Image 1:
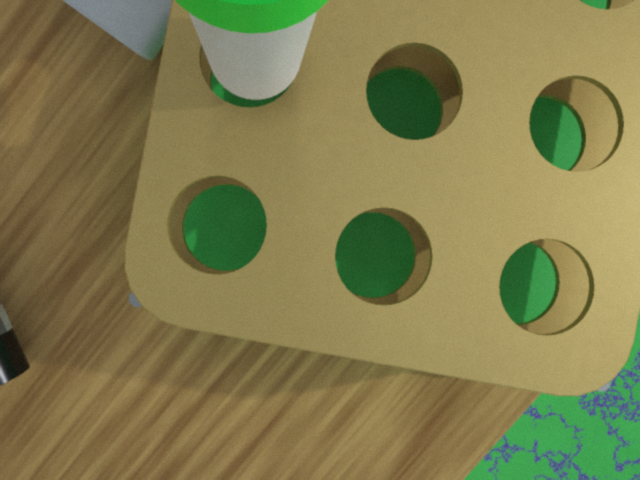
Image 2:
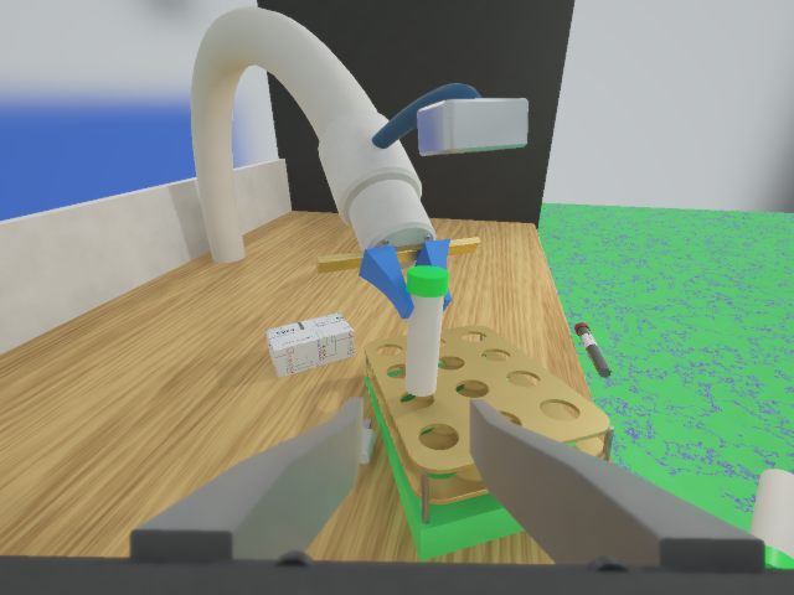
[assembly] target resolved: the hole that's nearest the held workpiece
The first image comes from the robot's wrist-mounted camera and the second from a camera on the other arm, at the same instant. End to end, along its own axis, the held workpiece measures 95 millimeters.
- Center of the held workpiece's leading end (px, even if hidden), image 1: (255, 53)
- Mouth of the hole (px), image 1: (248, 58)
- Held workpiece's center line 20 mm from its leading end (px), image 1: (254, 34)
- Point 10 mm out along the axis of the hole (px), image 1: (246, 46)
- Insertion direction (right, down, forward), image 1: [-0.04, 0.01, 1.00]
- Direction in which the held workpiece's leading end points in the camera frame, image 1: [-0.09, -0.08, 0.99]
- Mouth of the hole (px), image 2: (417, 398)
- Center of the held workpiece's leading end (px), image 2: (420, 388)
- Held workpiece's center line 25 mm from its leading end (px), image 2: (422, 360)
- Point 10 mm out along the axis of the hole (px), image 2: (416, 387)
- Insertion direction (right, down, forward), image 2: [0.05, 0.95, 0.31]
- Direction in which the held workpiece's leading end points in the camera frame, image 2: [-0.04, 0.93, 0.36]
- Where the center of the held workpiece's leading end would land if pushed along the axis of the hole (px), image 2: (420, 399)
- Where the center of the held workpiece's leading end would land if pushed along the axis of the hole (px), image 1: (257, 63)
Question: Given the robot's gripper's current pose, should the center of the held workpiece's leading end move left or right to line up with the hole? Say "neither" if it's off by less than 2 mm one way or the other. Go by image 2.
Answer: Left
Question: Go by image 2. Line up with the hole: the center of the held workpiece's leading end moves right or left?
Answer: Left
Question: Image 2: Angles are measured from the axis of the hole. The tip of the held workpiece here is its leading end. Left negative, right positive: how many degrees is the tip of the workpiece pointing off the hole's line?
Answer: -5°
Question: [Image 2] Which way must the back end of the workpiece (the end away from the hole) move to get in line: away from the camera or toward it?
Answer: Away from the camera
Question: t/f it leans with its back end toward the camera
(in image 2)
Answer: true
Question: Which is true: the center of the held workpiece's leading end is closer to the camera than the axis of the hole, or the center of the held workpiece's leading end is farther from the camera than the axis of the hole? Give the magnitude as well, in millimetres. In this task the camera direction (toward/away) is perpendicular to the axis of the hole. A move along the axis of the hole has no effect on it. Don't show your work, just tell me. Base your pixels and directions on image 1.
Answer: 2 mm closer
